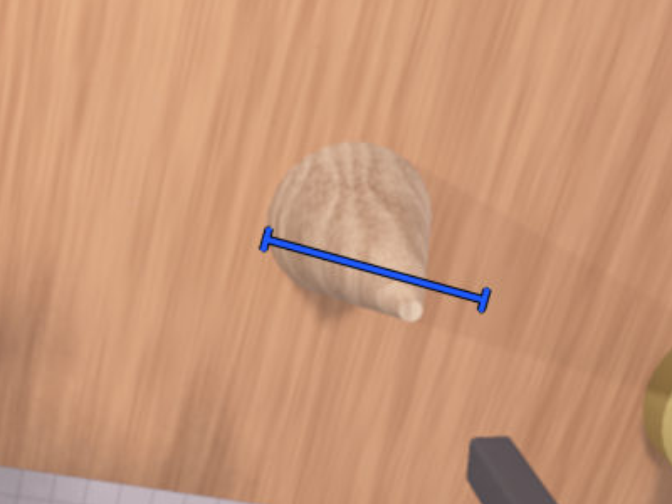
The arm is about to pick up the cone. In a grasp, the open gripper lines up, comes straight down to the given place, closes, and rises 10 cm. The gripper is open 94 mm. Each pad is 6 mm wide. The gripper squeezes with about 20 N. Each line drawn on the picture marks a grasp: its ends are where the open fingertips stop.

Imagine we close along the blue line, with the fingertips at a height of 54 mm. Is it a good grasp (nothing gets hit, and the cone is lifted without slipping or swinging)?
Yes.
